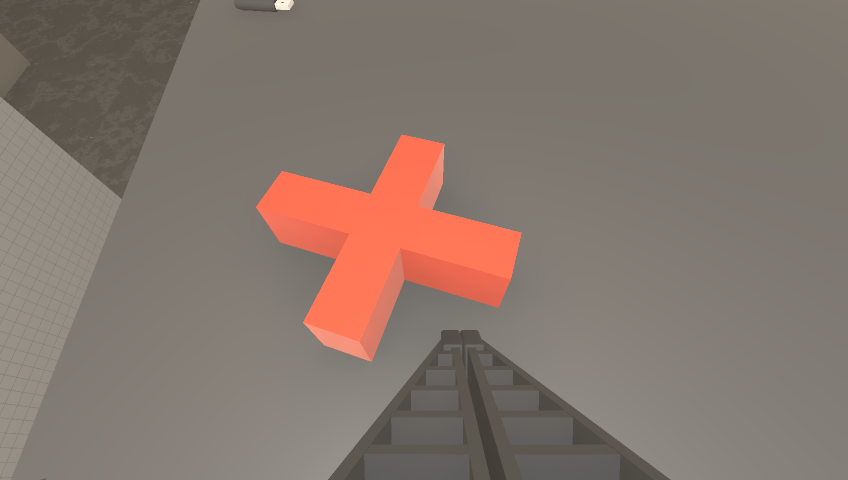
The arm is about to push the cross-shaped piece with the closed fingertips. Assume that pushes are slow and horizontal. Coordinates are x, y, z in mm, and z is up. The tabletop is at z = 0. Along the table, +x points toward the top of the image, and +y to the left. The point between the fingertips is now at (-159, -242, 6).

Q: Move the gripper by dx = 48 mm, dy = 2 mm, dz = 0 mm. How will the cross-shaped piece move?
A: It slides, and turns counterclockwise by about 20° (seen from above).

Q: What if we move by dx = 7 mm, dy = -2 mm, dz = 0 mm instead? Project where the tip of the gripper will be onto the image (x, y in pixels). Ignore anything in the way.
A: (463, 336)

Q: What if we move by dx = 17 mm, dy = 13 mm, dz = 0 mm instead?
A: (427, 313)

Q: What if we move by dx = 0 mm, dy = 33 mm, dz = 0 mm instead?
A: (380, 353)
